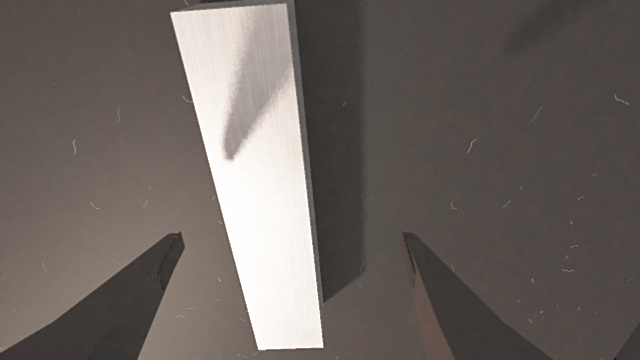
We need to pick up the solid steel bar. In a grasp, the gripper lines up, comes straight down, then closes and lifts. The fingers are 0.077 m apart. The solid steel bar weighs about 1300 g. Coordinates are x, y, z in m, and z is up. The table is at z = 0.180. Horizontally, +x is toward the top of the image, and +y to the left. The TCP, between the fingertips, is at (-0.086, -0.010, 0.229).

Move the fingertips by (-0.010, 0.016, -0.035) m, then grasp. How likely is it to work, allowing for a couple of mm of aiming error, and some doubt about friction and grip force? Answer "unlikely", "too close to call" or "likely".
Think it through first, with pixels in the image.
Open fingertips: (178, 205) and (347, 205)
Their height above the table: 0.015 m
Way in: clear.
The fingers overlap it by 0.014 m from their tips.
Width at the pads: 0.035 m
Once gripped, the pads press on it head-on.
Weight: about 1300 g
Center of mass: (272, 207), 0.001 m horizontally from the middle of where it's gripped
The pads can hold that.
Answer: likely

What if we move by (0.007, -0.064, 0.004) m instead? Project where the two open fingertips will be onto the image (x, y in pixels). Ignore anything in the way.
(364, 232) and (599, 232)

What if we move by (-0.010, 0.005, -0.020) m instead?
(190, 226) and (375, 225)
